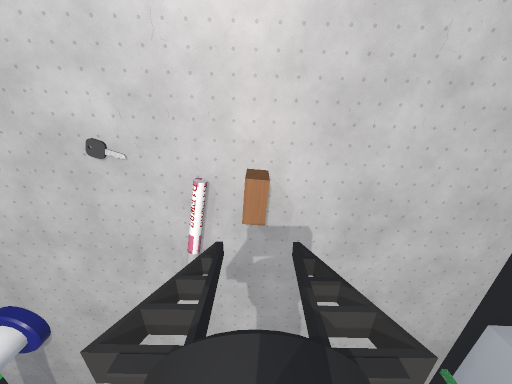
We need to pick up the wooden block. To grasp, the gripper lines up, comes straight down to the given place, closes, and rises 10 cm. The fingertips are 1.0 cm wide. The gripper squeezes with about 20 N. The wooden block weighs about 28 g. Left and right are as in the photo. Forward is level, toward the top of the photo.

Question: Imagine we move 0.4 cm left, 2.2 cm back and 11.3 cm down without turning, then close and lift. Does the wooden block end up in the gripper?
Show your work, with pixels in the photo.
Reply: Open fingertips: (236, 201) and (272, 201)
Their height above the table: 1.2 cm
Way in: clear.
The fingers overlap it by 2.4 cm from their tips.
Width at the pads: 2.5 cm
Once gripped, the pads press on it head-on.
Weight: about 28 g
Center of mass: (255, 196), 0.9 cm horizontally from the middle of where it's gripped
The pads can hold that.
Answer: Yes
